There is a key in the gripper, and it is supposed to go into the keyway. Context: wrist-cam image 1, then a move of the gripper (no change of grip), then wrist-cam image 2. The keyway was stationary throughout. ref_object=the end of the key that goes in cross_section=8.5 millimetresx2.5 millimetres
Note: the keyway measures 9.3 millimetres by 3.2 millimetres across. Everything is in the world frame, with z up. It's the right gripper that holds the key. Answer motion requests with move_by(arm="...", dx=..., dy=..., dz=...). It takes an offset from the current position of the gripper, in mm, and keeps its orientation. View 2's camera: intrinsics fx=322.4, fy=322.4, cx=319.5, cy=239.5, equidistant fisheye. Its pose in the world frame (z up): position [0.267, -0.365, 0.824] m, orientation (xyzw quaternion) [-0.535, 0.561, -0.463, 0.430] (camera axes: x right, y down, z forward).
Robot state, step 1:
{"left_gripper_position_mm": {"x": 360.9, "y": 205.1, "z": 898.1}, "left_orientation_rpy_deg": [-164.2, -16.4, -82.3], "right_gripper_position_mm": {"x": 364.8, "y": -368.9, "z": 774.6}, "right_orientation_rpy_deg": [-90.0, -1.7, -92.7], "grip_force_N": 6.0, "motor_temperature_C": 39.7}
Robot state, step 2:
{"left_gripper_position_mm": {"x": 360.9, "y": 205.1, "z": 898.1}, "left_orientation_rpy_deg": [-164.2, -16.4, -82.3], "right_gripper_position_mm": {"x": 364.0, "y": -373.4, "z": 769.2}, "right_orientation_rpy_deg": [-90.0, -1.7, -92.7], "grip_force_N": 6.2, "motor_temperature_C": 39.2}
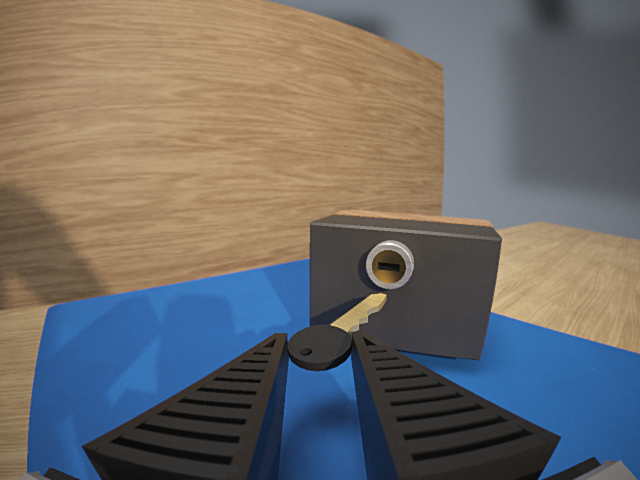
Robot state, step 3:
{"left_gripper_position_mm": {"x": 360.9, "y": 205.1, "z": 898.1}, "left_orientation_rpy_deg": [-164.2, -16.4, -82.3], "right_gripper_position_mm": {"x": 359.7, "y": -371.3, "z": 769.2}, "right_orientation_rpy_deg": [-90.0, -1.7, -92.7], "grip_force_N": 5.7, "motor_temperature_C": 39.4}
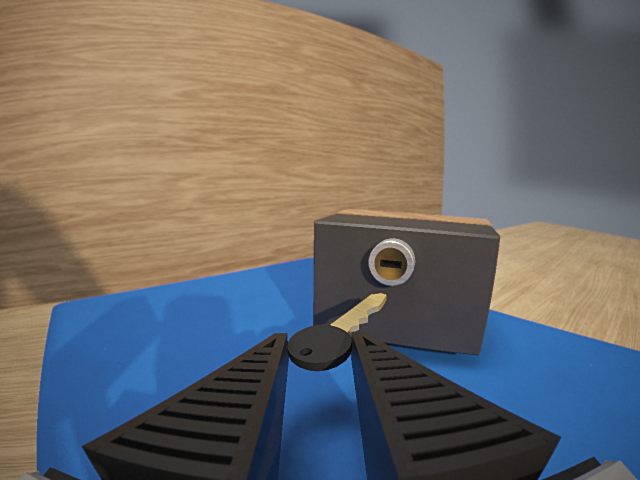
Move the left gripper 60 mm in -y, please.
move_by(arm="left", dx=0.0, dy=-60.0, dz=0.0)

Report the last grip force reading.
5.7 N

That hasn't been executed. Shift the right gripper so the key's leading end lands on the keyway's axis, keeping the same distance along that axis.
move_by(arm="right", dx=-0.1, dy=-0.3, dz=11.5)
